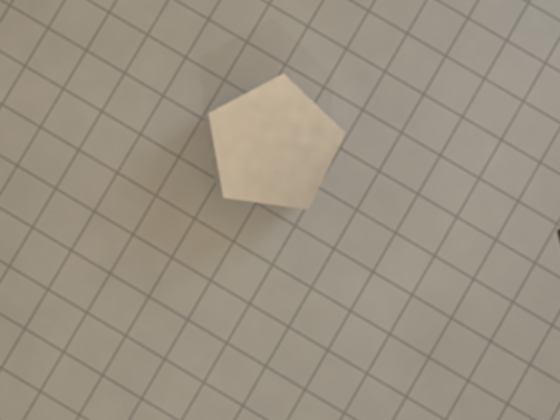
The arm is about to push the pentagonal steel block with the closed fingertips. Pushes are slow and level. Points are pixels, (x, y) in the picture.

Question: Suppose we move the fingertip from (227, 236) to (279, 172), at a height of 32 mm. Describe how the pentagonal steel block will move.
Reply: It slides, and turns counterclockwise by about 15° (seen from above).
